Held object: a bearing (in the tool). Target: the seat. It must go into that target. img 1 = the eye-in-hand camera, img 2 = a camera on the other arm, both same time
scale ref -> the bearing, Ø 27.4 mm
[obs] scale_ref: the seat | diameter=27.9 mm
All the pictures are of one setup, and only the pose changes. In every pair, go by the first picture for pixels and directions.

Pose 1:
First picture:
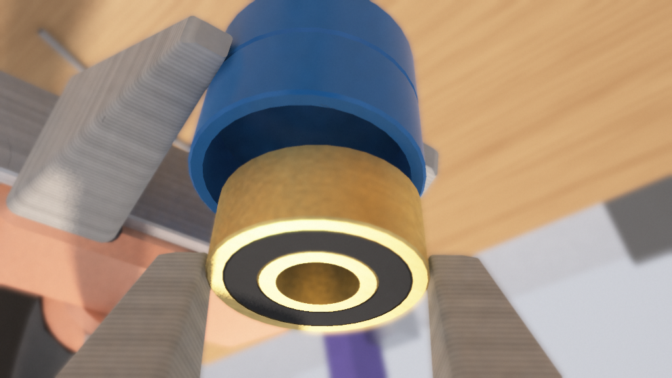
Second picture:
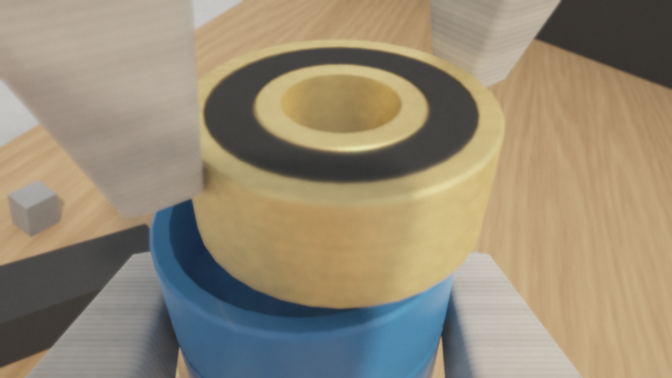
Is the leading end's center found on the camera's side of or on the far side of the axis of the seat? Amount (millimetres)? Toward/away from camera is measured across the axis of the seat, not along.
far side, 3.1 mm
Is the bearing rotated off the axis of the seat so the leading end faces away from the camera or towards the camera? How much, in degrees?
away, 0.1°
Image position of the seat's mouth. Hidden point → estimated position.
(307, 184)
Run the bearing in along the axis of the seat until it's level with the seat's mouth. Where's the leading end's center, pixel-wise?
(321, 199)
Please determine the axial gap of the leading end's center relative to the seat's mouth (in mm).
2.9 mm

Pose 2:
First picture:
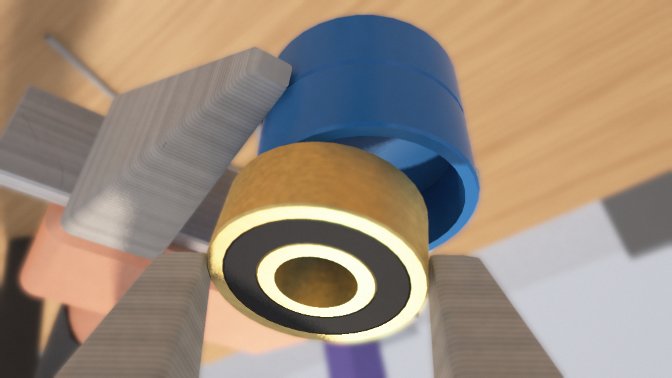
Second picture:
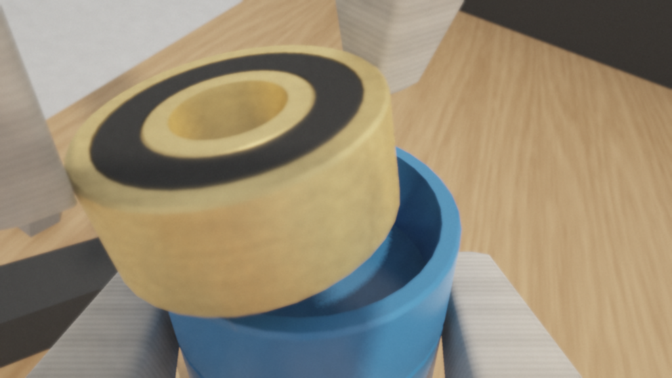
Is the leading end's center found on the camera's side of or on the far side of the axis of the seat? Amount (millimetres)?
camera's side, 0.4 mm
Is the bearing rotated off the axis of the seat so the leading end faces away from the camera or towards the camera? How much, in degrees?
away, 6.8°
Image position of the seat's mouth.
(364, 206)
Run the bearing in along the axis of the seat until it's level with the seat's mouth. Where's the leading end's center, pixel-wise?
(327, 204)
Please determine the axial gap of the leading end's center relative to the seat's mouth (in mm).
2.8 mm
